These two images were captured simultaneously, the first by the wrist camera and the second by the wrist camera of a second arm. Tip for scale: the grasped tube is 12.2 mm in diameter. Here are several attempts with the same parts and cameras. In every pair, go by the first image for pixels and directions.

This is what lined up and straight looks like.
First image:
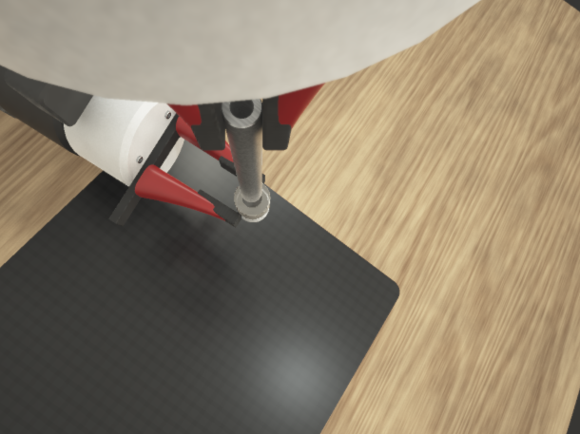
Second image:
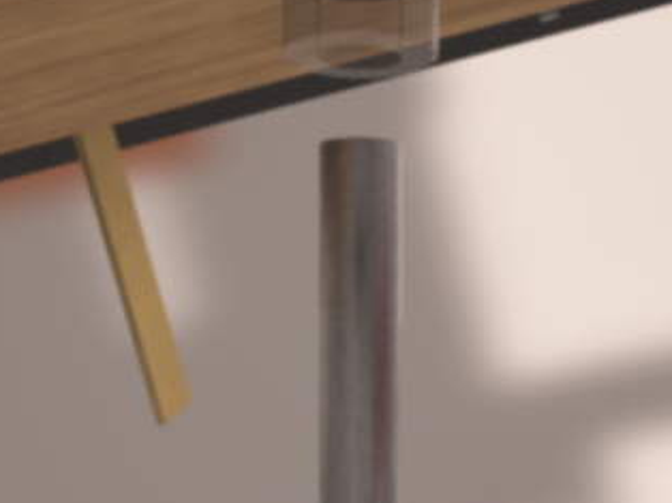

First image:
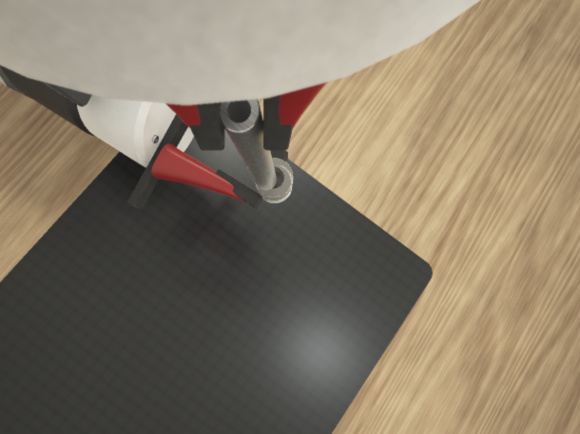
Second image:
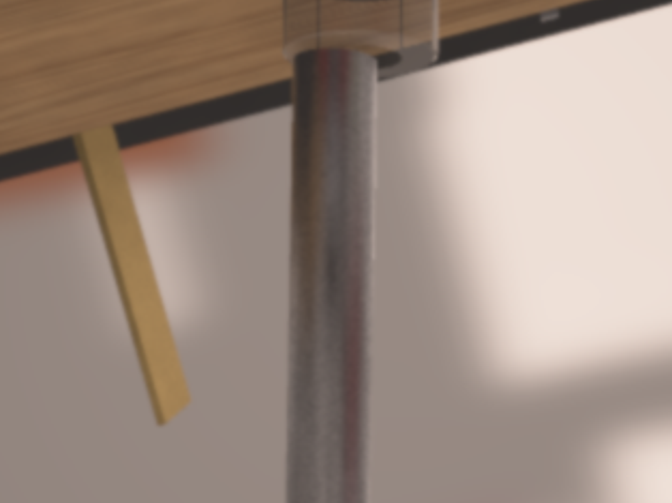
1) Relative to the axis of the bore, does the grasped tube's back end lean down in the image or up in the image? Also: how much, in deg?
0°
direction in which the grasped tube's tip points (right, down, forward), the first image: [0.11, -0.09, 0.99]
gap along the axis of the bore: 1.4 mm

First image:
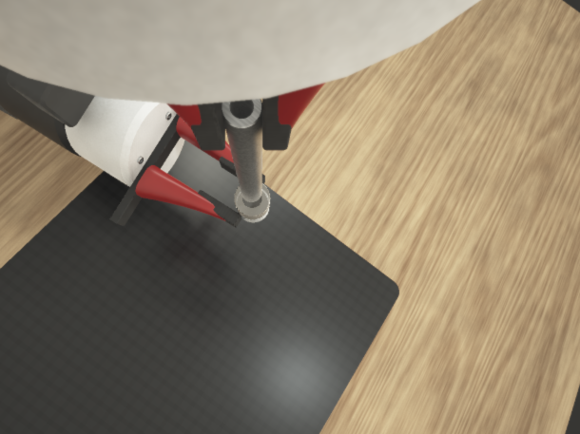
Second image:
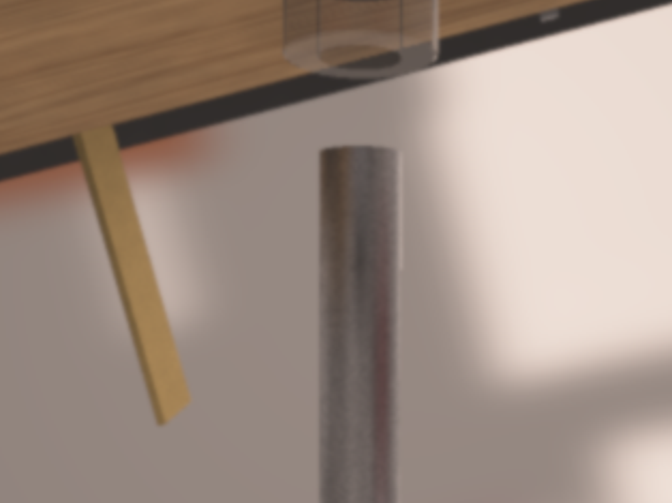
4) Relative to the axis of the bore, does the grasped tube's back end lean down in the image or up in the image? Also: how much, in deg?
0°
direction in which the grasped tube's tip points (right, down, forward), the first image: [0.01, 0.00, 1.00]
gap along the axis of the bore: 14.1 mm

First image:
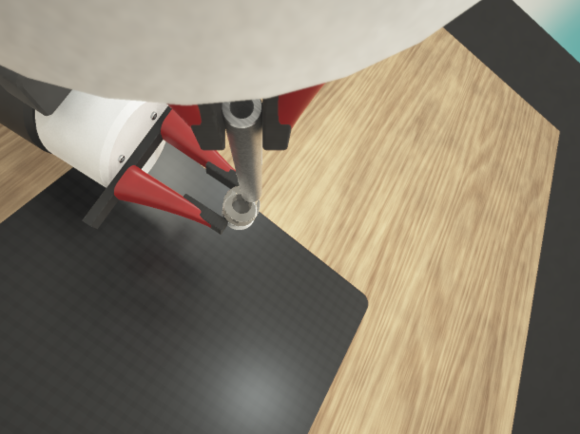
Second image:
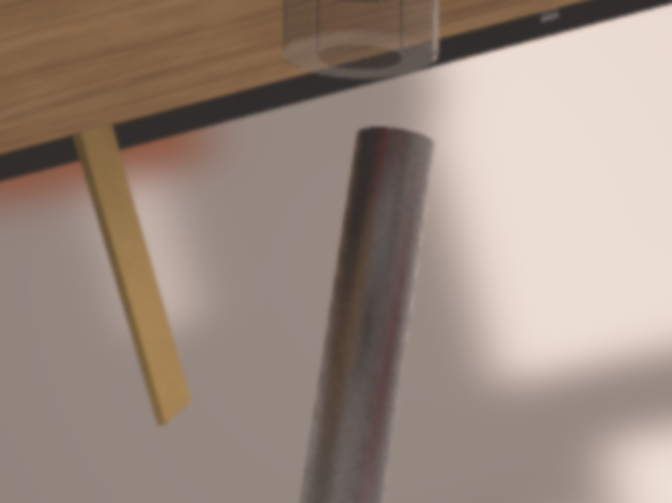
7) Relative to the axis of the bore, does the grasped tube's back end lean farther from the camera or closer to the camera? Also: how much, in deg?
closer, 7°
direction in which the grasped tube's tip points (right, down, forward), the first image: [0.00, 0.00, 1.00]
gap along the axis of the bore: 11.8 mm

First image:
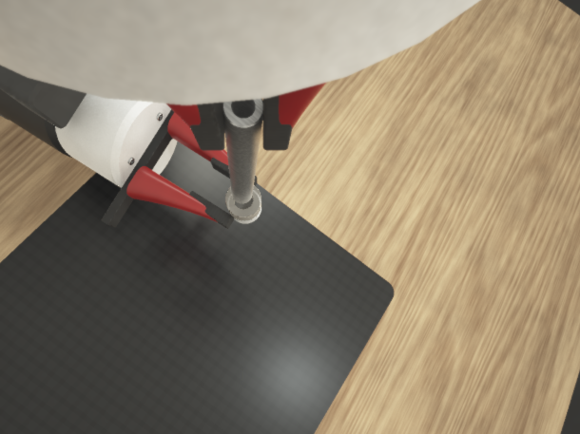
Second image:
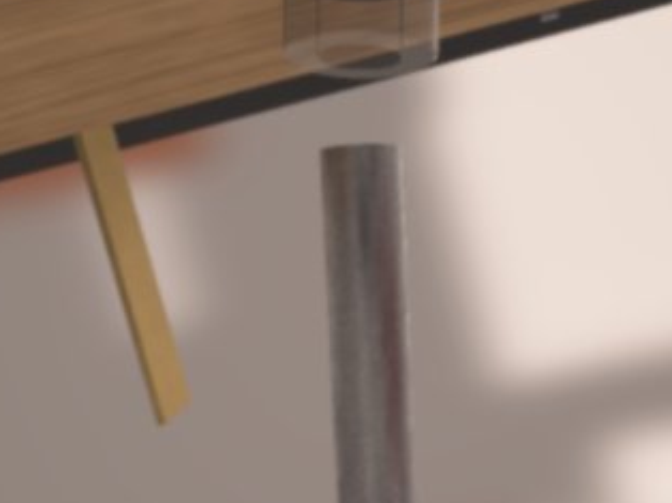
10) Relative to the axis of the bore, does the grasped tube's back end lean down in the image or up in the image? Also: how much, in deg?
up, 1°
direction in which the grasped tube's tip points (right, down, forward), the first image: [-0.06, 0.02, 1.00]
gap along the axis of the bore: 13.5 mm
